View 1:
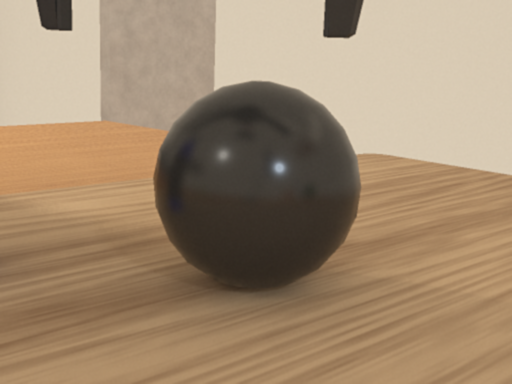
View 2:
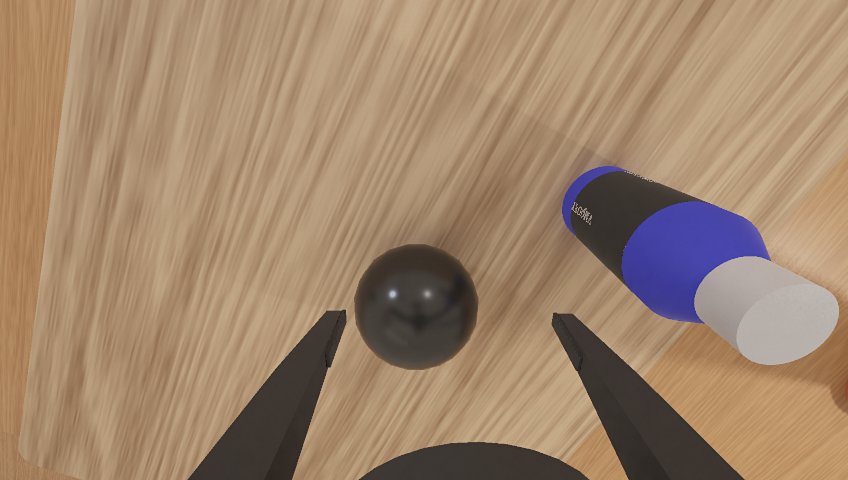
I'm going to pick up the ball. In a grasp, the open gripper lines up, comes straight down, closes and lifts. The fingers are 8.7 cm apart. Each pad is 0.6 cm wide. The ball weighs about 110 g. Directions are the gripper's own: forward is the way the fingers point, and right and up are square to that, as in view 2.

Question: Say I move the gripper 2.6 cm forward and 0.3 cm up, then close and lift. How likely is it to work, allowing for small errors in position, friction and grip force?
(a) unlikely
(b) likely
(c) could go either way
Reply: a

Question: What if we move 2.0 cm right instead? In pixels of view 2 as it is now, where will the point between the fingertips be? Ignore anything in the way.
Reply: (495, 317)

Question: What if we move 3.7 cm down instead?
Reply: (446, 385)
